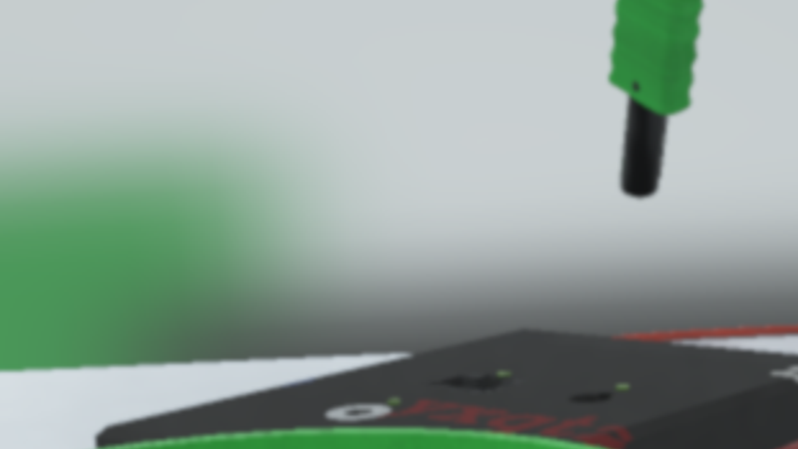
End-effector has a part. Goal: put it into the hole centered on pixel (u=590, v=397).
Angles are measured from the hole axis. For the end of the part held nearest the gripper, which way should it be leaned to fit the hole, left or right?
left
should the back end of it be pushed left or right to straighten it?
left
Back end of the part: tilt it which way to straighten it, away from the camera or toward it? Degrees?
Away from the camera, 31.0°
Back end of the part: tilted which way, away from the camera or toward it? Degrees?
Toward the camera, 31.0°
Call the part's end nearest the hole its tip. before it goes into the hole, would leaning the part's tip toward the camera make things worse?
no
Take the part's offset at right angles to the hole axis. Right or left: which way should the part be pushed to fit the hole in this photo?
It should be pushed to the left.
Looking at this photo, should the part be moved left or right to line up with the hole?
It should be moved left.
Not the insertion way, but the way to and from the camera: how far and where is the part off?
9.5 mm too far from the camera
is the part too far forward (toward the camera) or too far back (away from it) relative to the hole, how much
too far back, 9.5 mm
